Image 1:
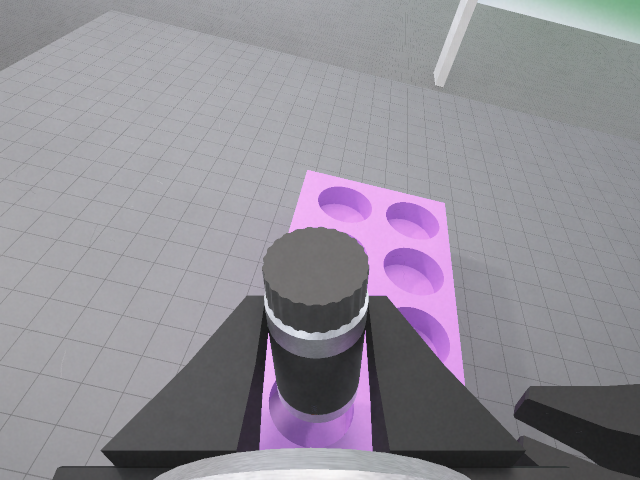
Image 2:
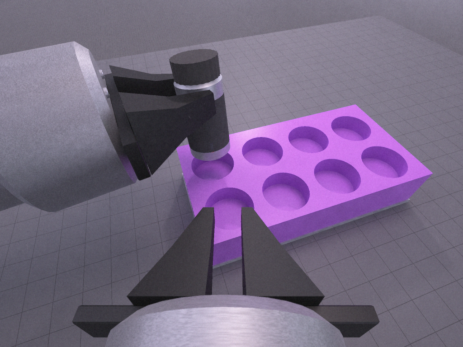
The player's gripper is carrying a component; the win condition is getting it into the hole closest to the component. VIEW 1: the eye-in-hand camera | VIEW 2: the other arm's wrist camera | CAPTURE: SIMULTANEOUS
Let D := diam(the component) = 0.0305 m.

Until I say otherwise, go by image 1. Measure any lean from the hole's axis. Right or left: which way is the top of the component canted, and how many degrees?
Left, 10.2 degrees
